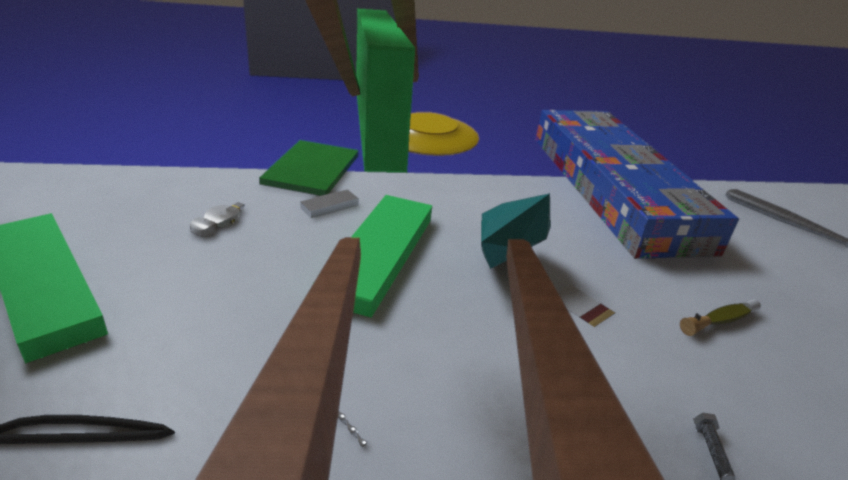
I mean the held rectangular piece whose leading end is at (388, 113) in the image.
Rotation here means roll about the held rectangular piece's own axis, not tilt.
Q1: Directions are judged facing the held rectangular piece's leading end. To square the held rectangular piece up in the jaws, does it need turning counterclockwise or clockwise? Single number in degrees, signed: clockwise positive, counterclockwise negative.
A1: -17
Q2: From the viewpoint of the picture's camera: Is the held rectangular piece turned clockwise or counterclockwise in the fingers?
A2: clockwise
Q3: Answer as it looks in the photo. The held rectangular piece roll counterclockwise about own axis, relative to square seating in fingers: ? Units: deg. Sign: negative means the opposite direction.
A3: -17
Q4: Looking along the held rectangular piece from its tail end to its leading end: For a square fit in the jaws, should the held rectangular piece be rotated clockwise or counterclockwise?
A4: clockwise
